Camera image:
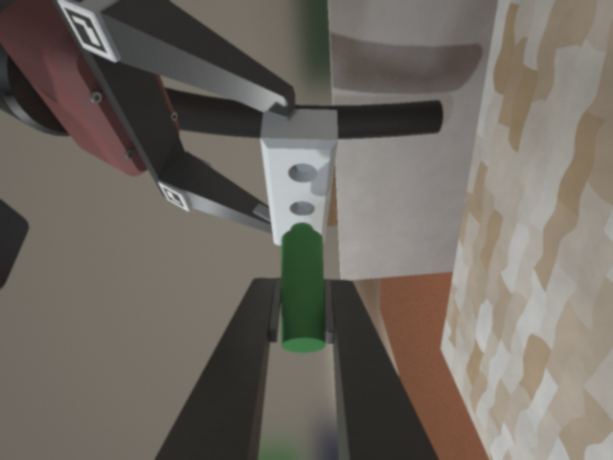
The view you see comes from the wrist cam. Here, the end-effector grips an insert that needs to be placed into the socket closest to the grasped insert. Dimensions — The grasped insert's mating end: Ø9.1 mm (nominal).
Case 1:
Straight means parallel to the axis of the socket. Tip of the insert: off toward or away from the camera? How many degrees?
Away, 6.6°
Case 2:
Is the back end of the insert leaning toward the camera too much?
Yes
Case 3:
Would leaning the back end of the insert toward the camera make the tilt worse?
Yes
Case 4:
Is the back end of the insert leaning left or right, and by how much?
Right, 2.0°
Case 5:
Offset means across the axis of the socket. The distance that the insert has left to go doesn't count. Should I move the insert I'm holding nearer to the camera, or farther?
I should move it farther.
